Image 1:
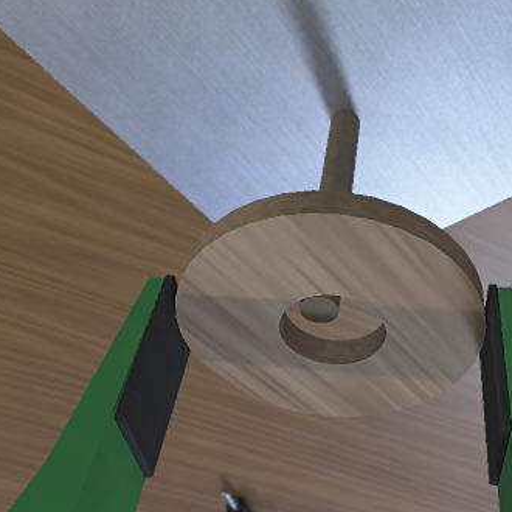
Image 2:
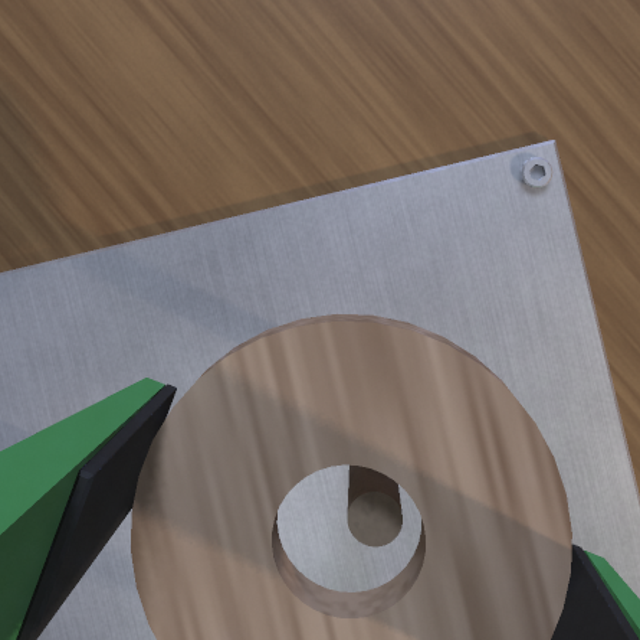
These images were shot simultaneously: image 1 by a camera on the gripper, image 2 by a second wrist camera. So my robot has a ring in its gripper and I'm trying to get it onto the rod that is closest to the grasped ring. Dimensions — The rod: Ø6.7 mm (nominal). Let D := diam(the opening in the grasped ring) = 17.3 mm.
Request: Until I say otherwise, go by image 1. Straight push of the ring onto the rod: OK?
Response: Yes. It's lined up and straight, so push it straight on.
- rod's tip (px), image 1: [319, 310]
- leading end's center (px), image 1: [335, 307]
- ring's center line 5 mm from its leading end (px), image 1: [332, 330]
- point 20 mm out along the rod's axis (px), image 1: [304, 410]
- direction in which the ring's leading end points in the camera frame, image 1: [0.01, -0.72, 0.69]
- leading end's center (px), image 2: [349, 520]
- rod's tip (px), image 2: [374, 519]
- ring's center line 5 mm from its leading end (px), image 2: [348, 540]
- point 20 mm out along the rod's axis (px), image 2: [379, 619]
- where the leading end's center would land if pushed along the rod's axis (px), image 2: [349, 519]
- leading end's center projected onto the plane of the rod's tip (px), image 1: [335, 306]
